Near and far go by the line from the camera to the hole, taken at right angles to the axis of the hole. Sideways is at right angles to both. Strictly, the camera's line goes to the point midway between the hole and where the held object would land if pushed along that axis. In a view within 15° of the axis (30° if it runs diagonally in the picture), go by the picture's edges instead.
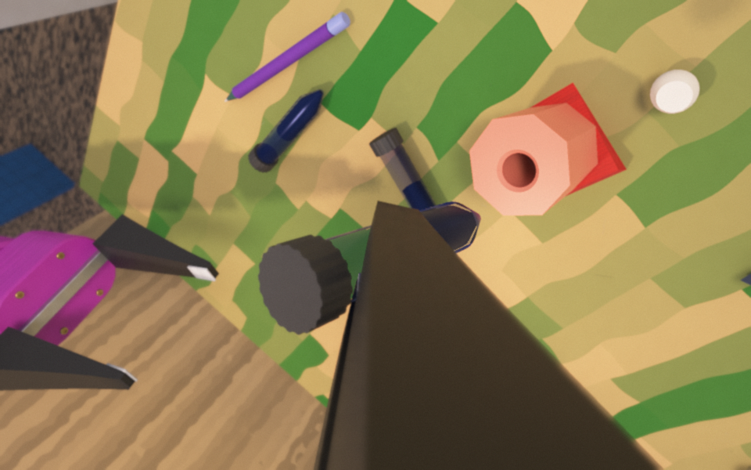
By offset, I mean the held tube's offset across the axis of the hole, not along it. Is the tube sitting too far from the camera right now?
No
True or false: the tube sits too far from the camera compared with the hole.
False
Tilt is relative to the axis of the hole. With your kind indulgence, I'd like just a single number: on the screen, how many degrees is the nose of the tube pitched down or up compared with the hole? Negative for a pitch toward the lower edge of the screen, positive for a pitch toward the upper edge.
-6°
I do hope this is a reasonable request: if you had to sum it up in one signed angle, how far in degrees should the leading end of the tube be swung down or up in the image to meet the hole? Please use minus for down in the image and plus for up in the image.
+6°
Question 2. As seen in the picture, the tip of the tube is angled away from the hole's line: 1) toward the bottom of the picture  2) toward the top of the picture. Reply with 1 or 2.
1
